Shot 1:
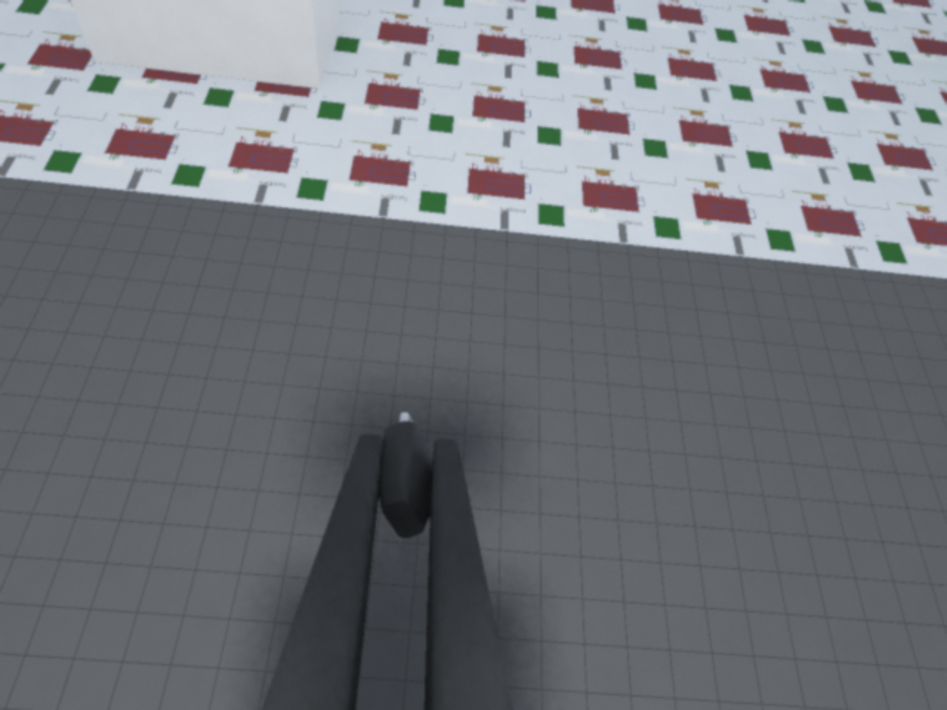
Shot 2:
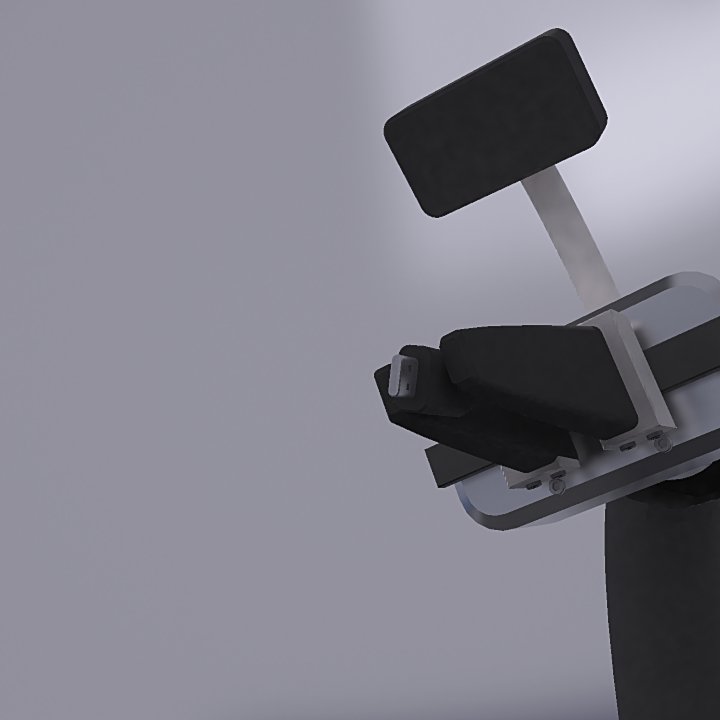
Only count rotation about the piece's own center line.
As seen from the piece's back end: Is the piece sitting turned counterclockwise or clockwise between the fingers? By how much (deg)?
Counterclockwise, 29 degrees
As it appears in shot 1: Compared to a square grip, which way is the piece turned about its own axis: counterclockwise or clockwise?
Counterclockwise
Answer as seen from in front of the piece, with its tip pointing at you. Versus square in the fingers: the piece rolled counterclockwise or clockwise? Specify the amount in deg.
Clockwise, 29 degrees
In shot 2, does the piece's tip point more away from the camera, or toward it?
Toward
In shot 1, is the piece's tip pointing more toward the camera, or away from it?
Away
